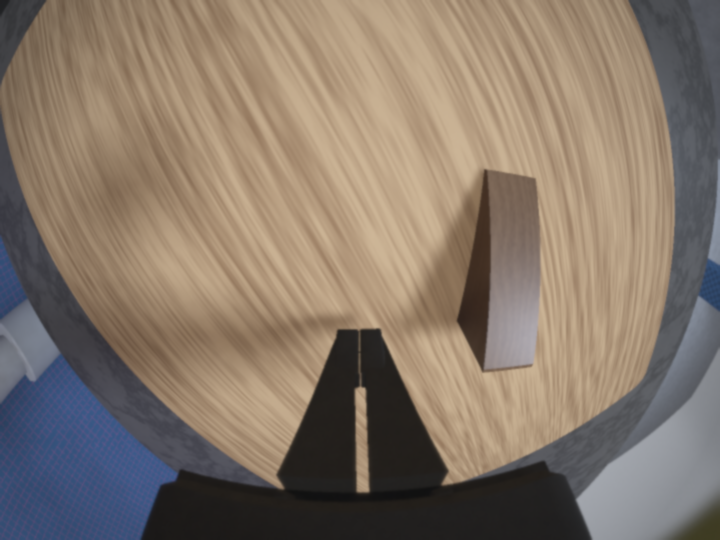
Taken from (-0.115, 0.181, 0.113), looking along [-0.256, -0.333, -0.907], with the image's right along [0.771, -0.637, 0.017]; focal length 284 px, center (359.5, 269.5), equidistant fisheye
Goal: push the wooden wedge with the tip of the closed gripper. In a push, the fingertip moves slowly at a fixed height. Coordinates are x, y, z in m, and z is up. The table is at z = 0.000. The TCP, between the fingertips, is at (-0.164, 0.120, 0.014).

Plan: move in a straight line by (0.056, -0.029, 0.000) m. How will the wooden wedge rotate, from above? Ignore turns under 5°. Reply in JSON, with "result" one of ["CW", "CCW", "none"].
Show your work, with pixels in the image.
The push goes from (359, 335) to (494, 305).
In the image, it goes mostly right.
The center of mass is at (502, 286).
The push's line passes below the center of mass.
Pushing right, below the center of mass, turns it counterclockwise.
Answer: {"result": "CCW"}
